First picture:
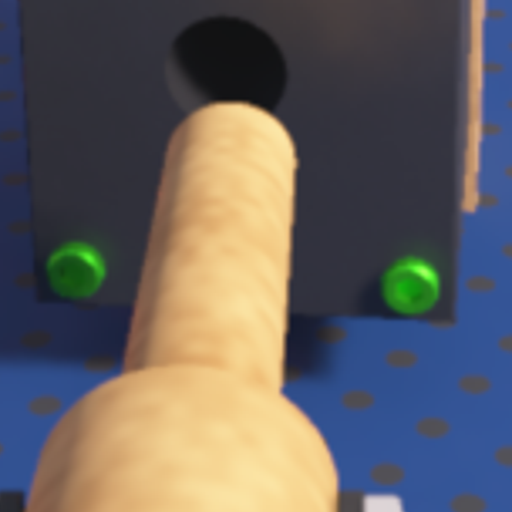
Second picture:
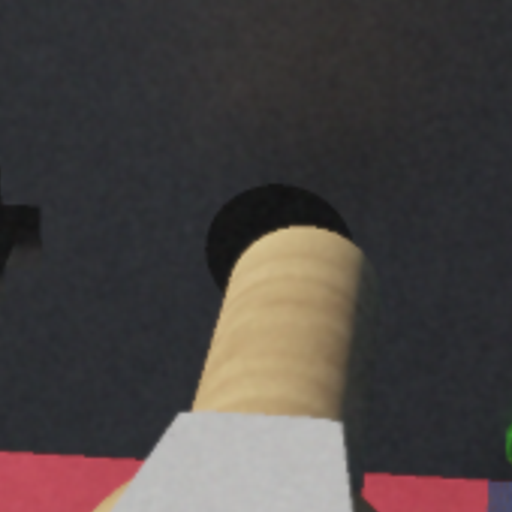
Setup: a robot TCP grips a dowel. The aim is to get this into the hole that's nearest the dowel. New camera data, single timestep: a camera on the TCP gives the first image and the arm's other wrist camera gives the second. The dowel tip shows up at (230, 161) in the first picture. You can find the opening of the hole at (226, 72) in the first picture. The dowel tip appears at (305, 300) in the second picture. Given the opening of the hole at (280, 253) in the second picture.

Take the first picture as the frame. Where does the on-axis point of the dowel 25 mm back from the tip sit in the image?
(214, 280)
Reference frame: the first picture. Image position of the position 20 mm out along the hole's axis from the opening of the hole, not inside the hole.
(197, 151)
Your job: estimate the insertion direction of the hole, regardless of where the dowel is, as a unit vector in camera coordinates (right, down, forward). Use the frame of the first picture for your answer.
[0.09, -0.32, 0.94]
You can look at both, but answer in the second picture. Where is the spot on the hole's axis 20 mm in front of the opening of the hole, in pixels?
(262, 348)
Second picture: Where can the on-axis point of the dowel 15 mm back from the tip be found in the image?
(292, 365)
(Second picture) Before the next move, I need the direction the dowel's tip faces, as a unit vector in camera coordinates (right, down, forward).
[0.00, -0.45, 0.89]
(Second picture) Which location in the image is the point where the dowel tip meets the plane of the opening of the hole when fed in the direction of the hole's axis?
(316, 229)
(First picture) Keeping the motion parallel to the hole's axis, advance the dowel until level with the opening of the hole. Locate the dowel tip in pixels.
(250, 100)
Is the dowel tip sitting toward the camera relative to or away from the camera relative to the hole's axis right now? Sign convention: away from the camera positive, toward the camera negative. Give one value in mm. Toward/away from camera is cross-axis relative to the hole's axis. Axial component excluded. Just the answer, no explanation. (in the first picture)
2
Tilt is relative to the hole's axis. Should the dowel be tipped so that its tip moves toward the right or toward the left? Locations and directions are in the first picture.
Its tip should move toward the right.
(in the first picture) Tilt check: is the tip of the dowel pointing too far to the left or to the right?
left
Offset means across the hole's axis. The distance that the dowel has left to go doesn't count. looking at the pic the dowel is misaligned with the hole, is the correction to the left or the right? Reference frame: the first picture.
to the left
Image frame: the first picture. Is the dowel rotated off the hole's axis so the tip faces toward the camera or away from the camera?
Away
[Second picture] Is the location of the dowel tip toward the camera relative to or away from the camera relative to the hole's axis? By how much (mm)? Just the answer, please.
3 mm toward
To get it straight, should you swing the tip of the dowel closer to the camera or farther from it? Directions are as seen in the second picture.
closer
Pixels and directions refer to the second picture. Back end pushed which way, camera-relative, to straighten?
Away from the camera.
